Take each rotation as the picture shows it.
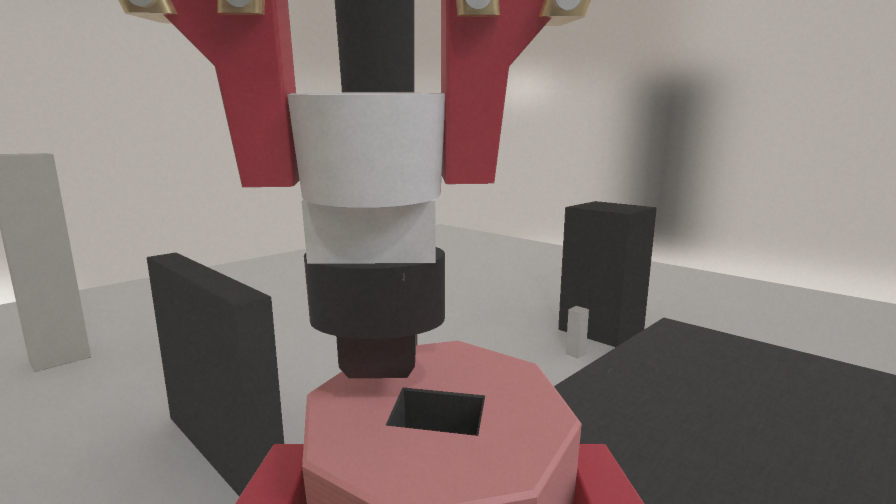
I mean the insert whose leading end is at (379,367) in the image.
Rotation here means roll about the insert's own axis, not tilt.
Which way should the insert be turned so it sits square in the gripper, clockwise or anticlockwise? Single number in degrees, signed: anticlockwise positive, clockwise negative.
4
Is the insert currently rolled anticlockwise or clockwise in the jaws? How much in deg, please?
clockwise, 4°
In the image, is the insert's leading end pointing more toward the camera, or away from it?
away
